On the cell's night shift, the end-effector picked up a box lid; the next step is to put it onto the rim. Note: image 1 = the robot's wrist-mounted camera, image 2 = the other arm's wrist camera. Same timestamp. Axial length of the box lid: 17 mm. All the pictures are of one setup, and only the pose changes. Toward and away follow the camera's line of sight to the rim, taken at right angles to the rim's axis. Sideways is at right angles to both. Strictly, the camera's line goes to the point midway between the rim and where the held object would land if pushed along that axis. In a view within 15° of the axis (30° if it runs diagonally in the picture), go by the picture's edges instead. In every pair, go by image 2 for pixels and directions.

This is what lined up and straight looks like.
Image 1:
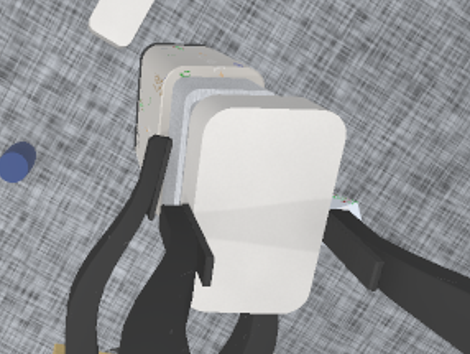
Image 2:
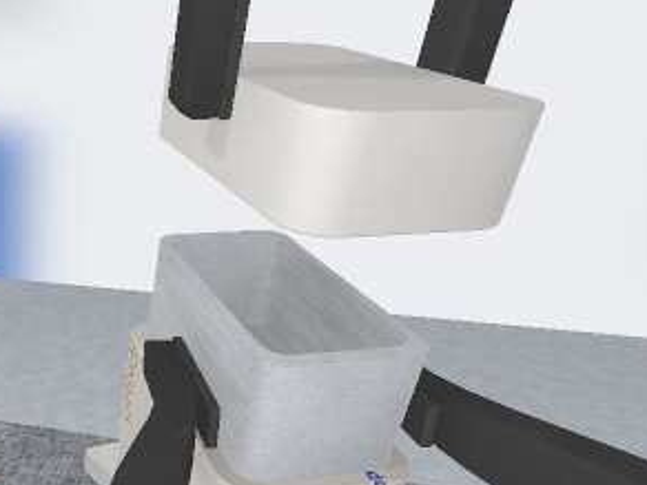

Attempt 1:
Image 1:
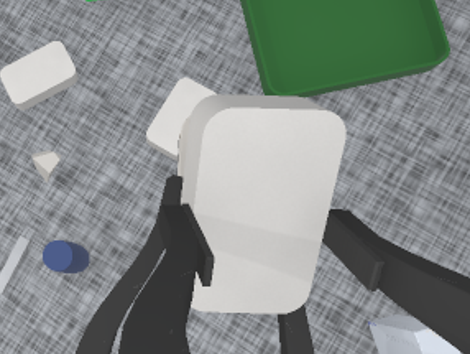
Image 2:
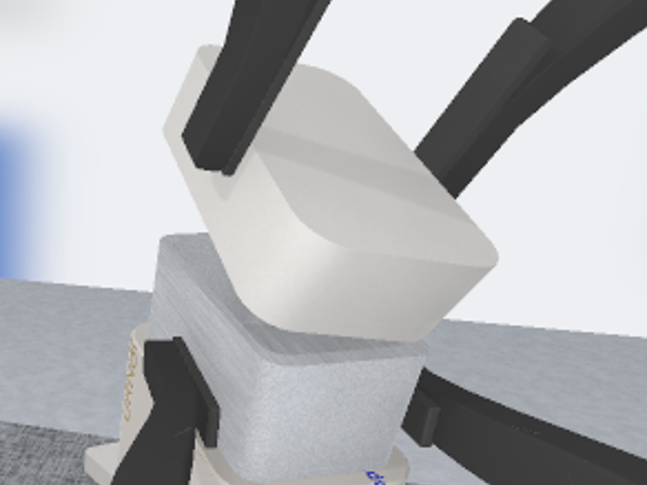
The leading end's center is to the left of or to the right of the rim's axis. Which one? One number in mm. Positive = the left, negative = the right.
1.7

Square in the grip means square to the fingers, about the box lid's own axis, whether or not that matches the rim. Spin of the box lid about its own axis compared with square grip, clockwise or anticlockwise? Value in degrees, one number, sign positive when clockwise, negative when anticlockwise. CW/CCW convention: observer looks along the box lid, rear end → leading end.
0

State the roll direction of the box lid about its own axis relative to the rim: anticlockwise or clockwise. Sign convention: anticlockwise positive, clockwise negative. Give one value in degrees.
-1

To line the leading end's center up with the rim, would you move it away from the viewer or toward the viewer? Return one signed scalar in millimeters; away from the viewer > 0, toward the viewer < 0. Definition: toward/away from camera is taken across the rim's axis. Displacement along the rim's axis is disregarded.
-2.1

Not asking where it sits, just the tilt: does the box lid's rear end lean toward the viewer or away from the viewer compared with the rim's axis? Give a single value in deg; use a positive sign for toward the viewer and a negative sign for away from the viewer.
10
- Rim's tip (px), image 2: (275, 285)
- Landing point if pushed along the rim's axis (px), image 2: (267, 279)

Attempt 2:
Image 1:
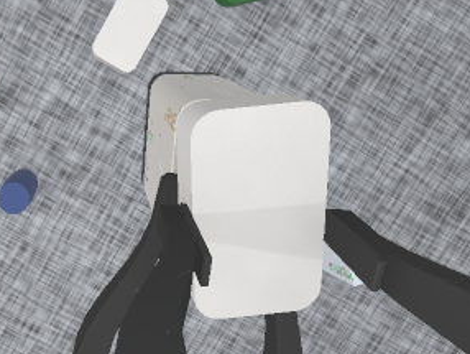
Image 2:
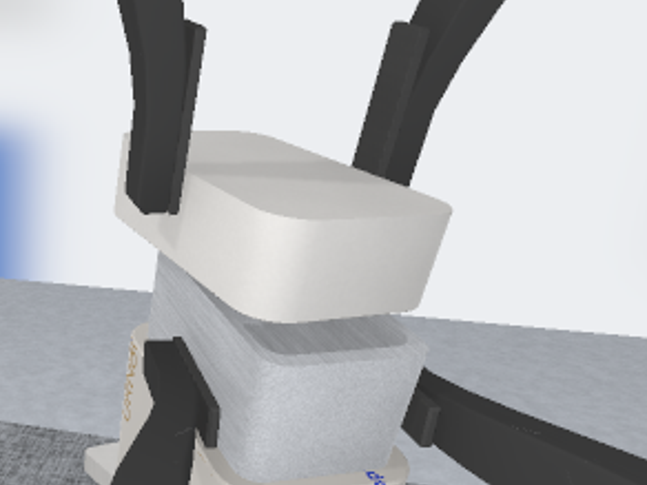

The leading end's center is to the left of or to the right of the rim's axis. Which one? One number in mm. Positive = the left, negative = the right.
6.8

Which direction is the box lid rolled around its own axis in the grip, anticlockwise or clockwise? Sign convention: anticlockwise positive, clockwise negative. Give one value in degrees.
7

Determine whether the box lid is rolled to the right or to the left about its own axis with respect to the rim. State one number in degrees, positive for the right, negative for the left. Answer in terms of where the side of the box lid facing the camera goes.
7

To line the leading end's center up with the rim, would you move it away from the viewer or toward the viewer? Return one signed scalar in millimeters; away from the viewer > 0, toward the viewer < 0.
-3.8

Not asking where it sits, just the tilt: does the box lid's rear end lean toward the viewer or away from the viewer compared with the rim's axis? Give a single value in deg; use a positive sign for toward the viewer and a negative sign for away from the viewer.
-3
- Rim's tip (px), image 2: (275, 285)
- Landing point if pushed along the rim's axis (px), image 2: (242, 271)

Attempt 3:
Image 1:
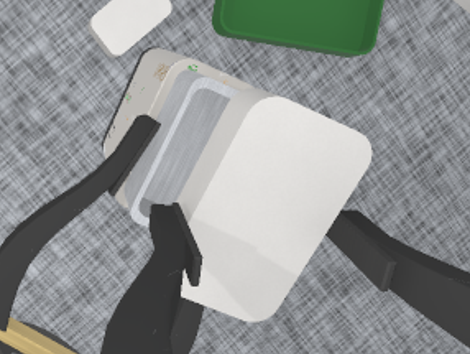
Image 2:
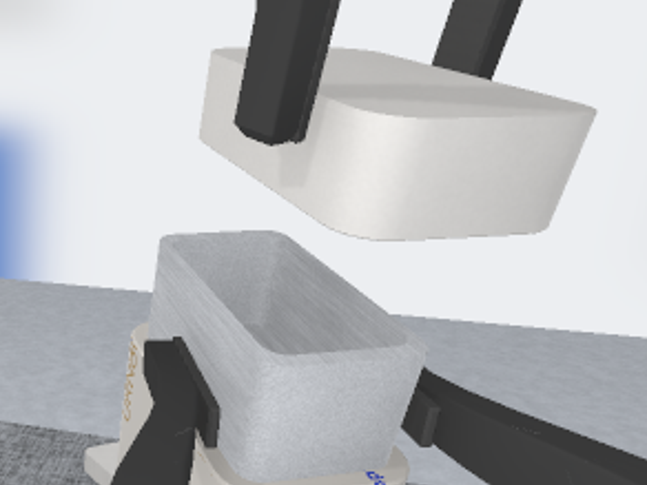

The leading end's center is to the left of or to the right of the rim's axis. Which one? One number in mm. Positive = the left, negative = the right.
-7.3

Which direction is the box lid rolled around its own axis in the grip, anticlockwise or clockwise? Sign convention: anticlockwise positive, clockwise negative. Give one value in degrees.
-22

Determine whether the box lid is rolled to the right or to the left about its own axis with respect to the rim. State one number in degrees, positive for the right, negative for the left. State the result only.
0

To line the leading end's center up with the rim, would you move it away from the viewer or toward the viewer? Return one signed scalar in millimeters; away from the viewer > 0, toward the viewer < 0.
-4.9

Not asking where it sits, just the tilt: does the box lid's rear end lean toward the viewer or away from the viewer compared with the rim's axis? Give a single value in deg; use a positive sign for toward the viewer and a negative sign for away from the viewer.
0
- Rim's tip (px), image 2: (275, 285)
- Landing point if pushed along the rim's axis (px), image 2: (316, 283)
